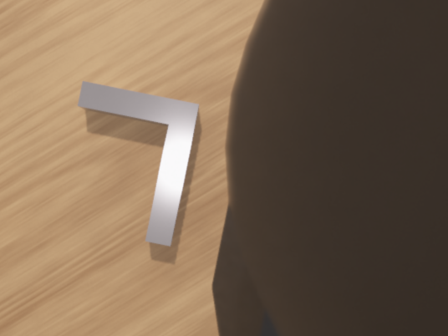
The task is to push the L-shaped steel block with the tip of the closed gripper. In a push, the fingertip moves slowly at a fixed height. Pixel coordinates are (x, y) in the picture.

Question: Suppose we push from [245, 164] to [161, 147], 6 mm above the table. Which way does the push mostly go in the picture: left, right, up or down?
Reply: left

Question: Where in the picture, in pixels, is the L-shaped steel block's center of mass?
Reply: [155, 145]

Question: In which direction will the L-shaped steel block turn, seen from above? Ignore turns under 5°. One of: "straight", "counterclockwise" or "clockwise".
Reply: straight
